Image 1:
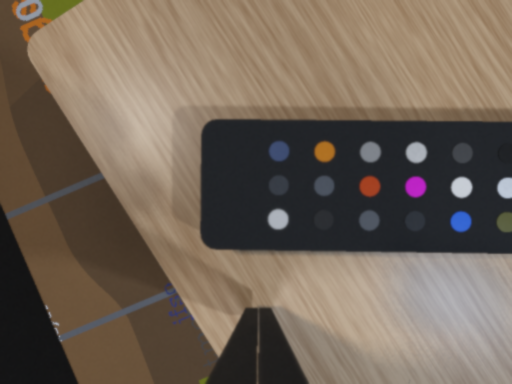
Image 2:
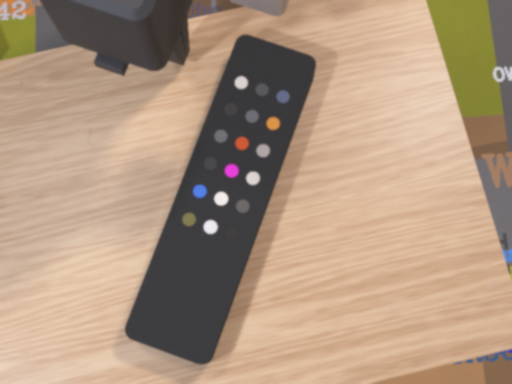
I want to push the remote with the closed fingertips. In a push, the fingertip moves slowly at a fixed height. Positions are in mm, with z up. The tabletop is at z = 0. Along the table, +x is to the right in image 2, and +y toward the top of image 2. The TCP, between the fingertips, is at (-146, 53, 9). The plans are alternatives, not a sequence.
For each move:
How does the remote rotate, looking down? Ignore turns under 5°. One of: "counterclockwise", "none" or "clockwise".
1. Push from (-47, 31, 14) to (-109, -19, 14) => counterclockwise
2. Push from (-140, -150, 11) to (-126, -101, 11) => none
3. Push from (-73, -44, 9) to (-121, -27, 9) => none
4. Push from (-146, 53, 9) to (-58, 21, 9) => clockwise
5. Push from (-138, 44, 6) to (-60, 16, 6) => clockwise
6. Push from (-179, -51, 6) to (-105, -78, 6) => counterclockwise
